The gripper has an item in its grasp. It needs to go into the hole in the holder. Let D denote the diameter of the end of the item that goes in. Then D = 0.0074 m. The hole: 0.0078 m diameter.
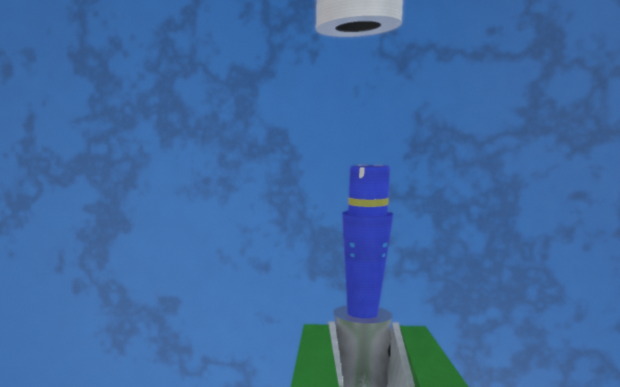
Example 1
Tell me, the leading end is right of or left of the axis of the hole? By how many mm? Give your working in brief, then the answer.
Leading end at (369, 166), hole at (357, 26)
Gap along the axis ≈ 24.9 mm
Pushed straight in, it lands at (374, 29)
Its miss has a component of 17.2 px right
Scale that way ≈ 5.71 px/mm
Offset = 17.2 / 5.71 = 3.0 mm
Answer: 3.0 mm right
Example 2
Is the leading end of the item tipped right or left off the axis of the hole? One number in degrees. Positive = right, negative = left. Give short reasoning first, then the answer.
Leading end at (369, 166)
30 mm back along its center line: (362, 314)
If it were straight, that would be at (364, 318)
The difference has a component of 1.9 px left
At about 5.15 px/mm, that's 1.9 / 5.15 = 0.4 mm
Its back end leans asin(0.4 / 30) = 1° that way, so its leading end points right
Answer: 1
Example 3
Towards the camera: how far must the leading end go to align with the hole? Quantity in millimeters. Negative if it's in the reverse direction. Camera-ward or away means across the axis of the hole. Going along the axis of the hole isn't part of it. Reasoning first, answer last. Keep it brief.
Leading end at (369, 166), hole at (357, 26)
Gap along the axis ≈ 24.9 mm
Pushed straight in, it lands at (374, 29)
Its miss has a component of 3.7 px away from the camera
Scale that way ≈ 1.31 px/mm
Offset = 3.7 / 1.31 = 2.8 mm
Answer: 2.8
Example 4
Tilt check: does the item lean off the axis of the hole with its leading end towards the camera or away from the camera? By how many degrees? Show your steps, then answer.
Leading end at (369, 166)
30 mm back along its center line: (362, 314)
If it were straight, that would be at (364, 318)
The difference has a component of 3.3 px away from the camera
At about 1.18 px/mm, that's 3.3 / 1.18 = 2.8 mm
Its back end leans asin(2.8 / 30) = 5° that way, so its leading end points towards the camera
Answer: 5 deg towards
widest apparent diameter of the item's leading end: 40 px
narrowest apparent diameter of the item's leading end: 3 px
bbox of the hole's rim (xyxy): [336, 21, 380, 32]
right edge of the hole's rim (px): (380, 25)
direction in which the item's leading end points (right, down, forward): [-0.03, -0.97, -0.25]
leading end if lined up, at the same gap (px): (353, 166)
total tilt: 5 deg
